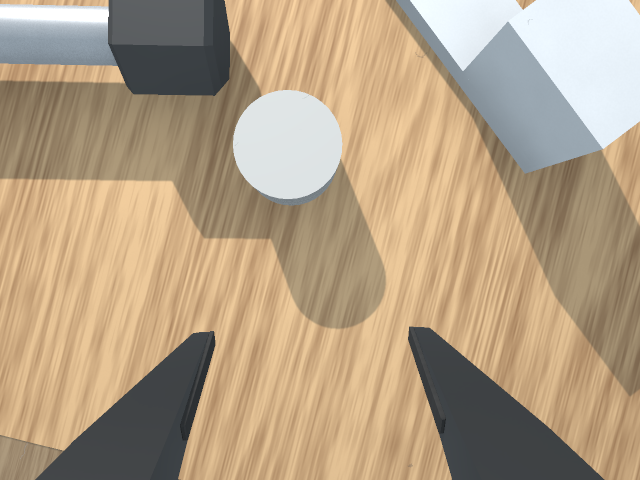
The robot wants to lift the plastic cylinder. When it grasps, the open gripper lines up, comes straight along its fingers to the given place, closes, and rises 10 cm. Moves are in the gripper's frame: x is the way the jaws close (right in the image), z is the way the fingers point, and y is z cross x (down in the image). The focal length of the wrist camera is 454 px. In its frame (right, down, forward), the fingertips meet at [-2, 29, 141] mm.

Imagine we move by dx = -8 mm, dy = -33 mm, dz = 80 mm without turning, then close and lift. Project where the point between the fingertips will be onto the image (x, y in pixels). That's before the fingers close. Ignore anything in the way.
[290, 161]

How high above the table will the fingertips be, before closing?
25 mm

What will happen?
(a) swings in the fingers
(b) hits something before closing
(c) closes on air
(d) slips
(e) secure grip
e

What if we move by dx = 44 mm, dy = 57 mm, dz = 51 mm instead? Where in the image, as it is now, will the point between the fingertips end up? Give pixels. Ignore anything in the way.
[406, 366]

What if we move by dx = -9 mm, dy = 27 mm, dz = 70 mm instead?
[292, 291]

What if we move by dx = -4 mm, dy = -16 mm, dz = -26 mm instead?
[297, 348]

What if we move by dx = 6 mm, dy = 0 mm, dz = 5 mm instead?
[329, 324]

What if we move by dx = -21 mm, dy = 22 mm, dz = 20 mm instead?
[255, 353]

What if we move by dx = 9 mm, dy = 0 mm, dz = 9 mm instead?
[338, 317]

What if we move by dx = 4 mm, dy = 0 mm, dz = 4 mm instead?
[325, 327]

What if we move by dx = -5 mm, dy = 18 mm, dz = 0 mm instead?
[296, 380]
